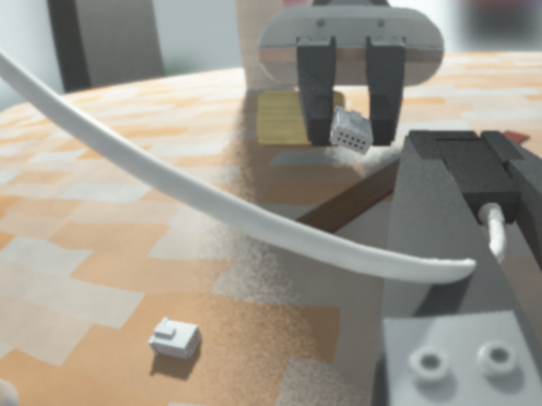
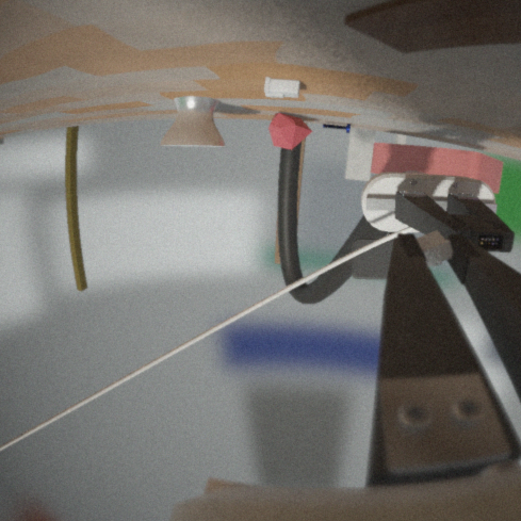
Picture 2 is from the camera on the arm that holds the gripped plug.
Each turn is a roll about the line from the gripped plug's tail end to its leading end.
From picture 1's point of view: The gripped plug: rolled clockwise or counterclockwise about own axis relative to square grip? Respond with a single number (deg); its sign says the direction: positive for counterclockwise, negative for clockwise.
-23
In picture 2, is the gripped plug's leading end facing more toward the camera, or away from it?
Away
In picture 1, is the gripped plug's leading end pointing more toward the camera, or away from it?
Toward
